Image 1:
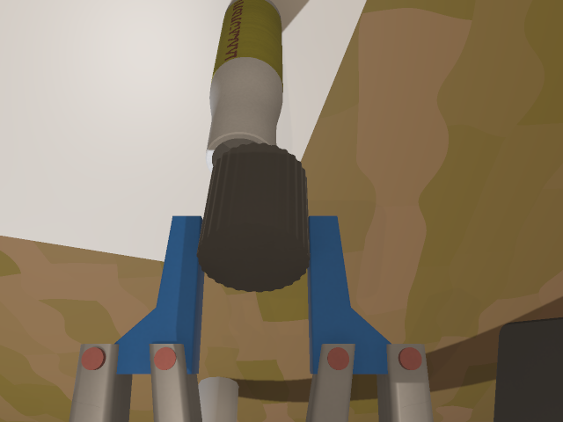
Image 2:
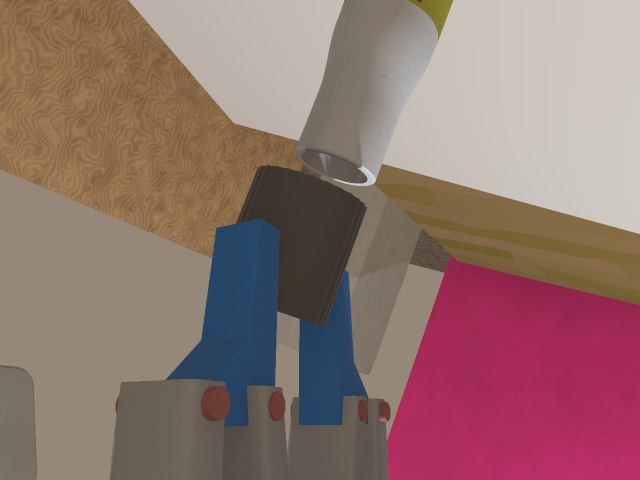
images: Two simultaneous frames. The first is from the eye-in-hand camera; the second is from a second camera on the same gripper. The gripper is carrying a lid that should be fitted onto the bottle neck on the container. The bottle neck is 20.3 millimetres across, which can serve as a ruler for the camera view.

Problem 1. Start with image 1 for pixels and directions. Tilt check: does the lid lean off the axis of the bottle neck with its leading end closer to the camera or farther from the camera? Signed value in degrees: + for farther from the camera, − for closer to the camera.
0

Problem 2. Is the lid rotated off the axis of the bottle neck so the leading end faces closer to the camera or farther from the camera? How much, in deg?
0 degrees
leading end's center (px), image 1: (259, 180)
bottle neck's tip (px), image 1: (241, 161)
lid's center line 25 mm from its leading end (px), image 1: (253, 252)
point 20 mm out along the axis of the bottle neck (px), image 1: (236, 212)
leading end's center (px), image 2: (311, 190)
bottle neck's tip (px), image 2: (334, 168)
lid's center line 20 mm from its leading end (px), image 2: (280, 273)
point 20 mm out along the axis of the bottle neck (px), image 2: (303, 246)
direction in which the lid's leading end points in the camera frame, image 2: [0.34, -0.93, 0.12]
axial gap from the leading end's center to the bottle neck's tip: 8 mm
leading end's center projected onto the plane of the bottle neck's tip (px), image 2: (324, 158)
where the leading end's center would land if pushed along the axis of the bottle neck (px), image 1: (259, 162)
